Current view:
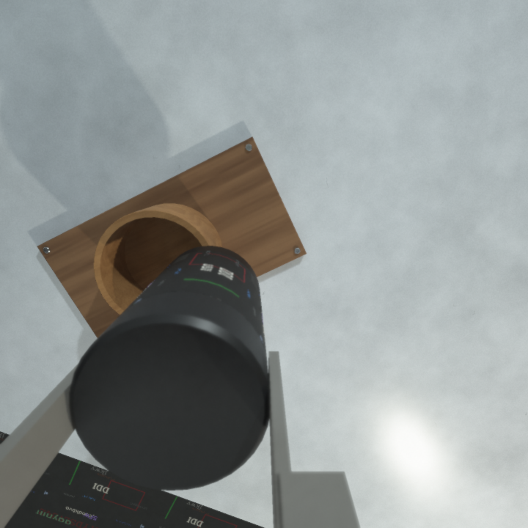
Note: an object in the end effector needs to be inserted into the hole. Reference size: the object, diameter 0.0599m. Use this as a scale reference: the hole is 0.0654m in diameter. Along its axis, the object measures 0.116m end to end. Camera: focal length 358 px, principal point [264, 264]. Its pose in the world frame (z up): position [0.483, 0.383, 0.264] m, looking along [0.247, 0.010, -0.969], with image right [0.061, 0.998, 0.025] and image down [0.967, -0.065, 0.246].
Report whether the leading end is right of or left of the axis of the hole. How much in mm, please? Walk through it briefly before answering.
Leading end at [210, 293], hole at [155, 271]
Gap along the axis ≈ 1.0 mm
Pushed straight in, it lands at [211, 292]
Its miss has a component of 54.6 px right
Scale that way ≈ 1.66 px/mm
Offset = 54.6 / 1.66 = 32.9 mm
So: Right, 32.9 mm

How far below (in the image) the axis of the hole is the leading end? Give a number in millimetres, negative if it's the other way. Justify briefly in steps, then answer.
Leading end at [210, 293], hole at [155, 271]
Gap along the axis ≈ 1.0 mm
Pushed straight in, it lands at [211, 292]
Its miss has a component of 21.9 px down in the image
Scale that way ≈ 1.58 px/mm
Offset = 21.9 / 1.58 = 13.9 mm
So: 13.9

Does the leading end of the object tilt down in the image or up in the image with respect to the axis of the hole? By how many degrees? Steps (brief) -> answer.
Leading end at [210, 293]
50 mm back along its center line: [199, 325]
If it were straight, that would be at [198, 327]
The difference has a component of 2.5 px up in the image
At about 1.95 px/mm, that's 2.5 / 1.95 = 1.3 mm
Its back end leans asin(1.3 / 50) = 1° that way, so its leading end points down in the image
So: Down, 1 deg

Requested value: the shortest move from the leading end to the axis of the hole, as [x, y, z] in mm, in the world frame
[-15.9, -32.0, 0.0]

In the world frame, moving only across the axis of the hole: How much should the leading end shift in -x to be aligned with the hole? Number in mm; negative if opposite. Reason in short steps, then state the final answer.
Move right ≈ -33.0 mm, along [0.06, 1.00, 0.00]
Move down in the image ≈ -13.9 mm, along [1.00, -0.06, 0.00]
x: -33.0 × 0.06 + -13.9 × 1.0 = -15.9 mm
So: 15.9
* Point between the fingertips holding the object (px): [186, 368]
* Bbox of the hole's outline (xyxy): [100, 217, 209, 321]
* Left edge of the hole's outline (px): [100, 271]
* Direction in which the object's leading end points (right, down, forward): [-0.04, -0.22, 0.97]
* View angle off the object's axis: 18 deg
